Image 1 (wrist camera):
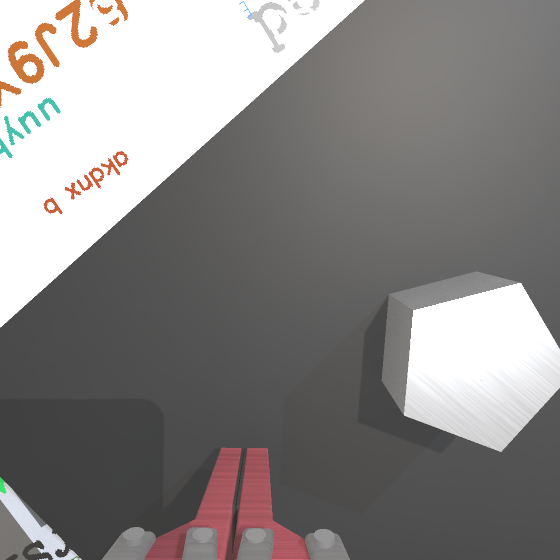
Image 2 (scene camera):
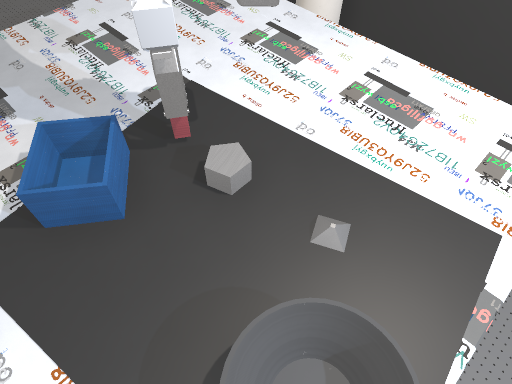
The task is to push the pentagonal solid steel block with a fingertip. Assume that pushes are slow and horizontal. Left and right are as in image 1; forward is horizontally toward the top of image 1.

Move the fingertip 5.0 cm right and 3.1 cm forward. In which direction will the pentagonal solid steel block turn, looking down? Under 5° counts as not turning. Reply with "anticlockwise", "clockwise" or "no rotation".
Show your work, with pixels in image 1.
The push goes from (244, 474) to (404, 381).
In image 1, it goes mostly right.
The center of mass is at (462, 353). Projected to the push's height, it's at (457, 349).
The push's line passes through the center of mass.
Pushing right, through the center of mass, slides it with almost no turn.
Answer: no rotation

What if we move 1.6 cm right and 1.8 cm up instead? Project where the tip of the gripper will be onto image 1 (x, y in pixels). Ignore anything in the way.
(296, 506)
